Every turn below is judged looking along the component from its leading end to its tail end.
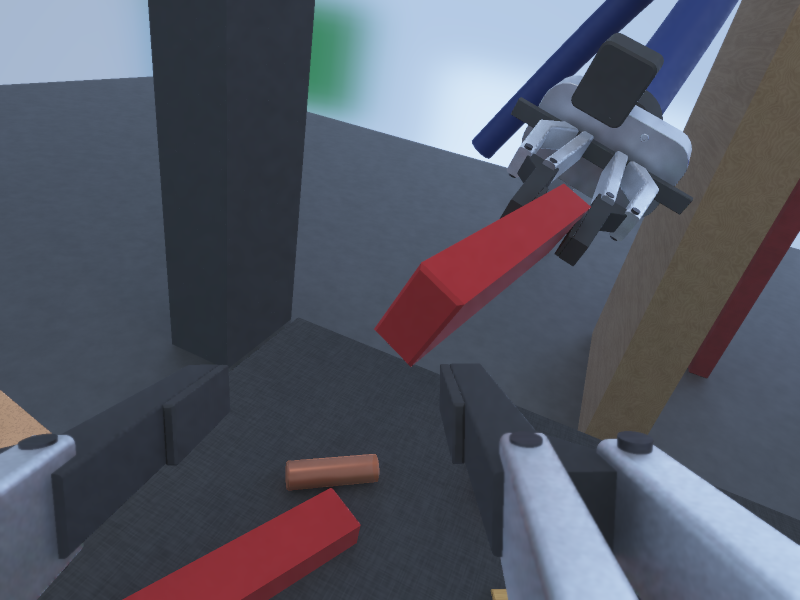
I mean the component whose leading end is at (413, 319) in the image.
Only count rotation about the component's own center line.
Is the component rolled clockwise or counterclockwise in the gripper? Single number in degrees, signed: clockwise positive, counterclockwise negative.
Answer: 7
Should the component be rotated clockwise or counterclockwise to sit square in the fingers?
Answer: Counterclockwise
